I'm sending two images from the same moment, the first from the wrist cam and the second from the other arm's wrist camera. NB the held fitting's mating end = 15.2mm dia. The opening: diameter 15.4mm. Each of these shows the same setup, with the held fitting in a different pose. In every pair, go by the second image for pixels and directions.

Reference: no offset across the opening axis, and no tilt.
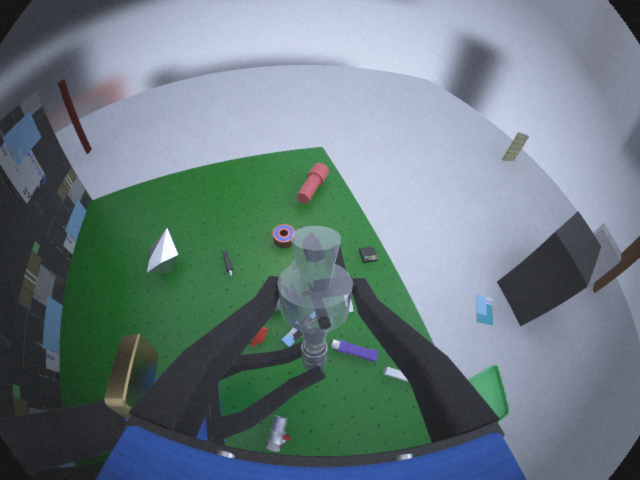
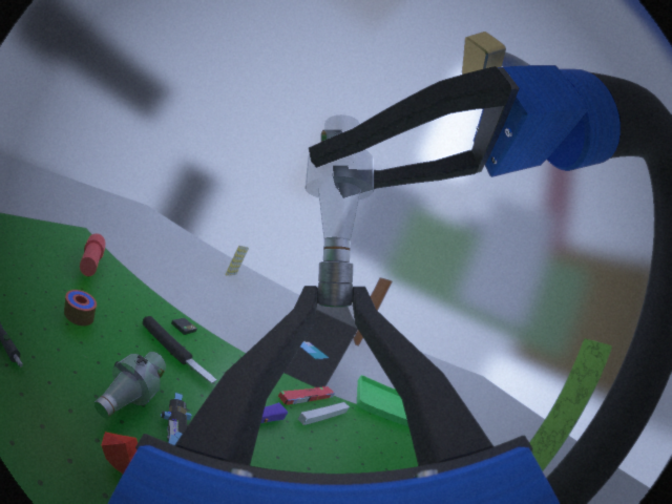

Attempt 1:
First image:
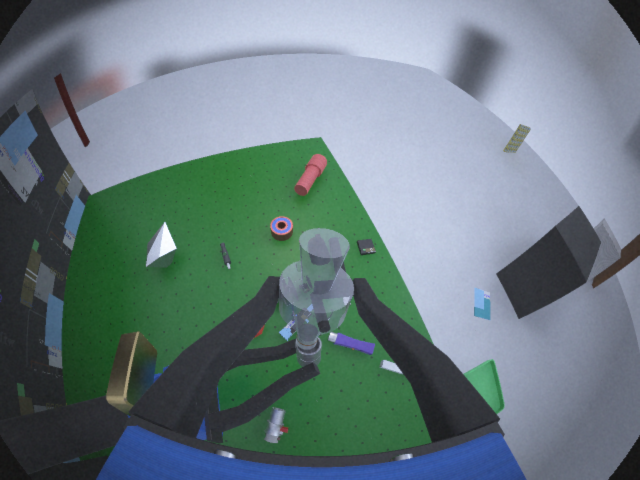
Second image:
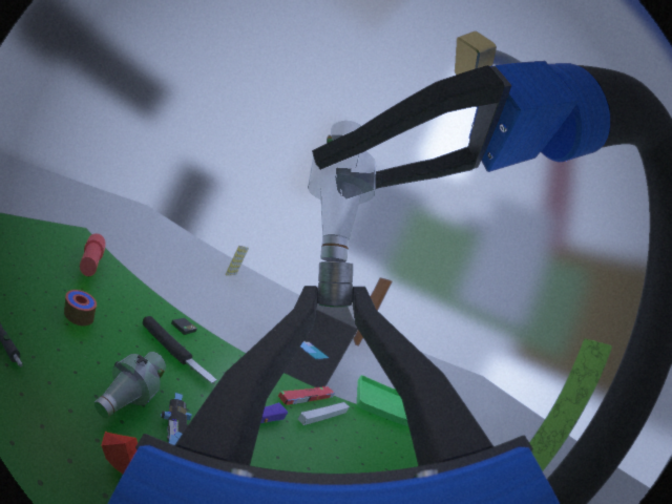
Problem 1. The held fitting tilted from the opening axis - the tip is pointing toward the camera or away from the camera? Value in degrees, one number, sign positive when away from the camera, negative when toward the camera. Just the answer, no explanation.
-6

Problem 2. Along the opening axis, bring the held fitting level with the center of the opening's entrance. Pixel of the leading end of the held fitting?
(333, 262)

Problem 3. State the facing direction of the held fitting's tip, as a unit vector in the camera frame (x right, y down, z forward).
[-0.11, 0.97, -0.21]

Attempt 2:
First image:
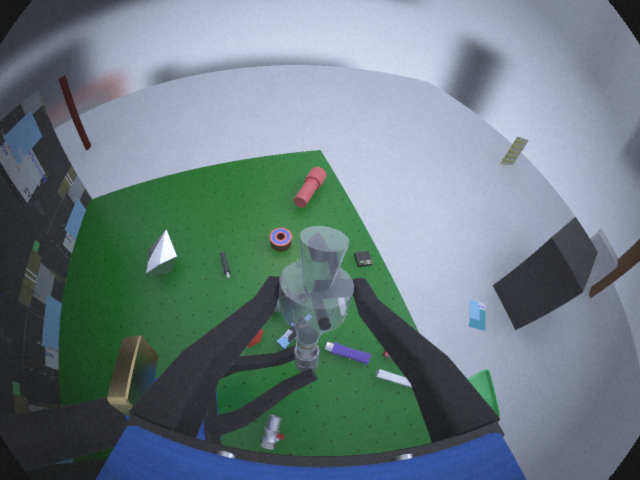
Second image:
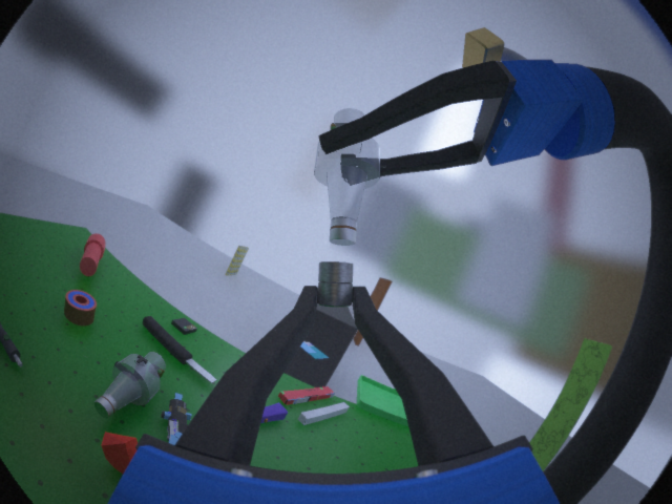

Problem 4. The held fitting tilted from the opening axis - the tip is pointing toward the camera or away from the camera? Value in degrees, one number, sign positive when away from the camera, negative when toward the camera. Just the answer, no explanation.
-5

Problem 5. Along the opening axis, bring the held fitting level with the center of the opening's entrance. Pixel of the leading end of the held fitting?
(341, 262)

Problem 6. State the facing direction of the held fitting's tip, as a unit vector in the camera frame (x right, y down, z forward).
[-0.07, 0.98, -0.20]
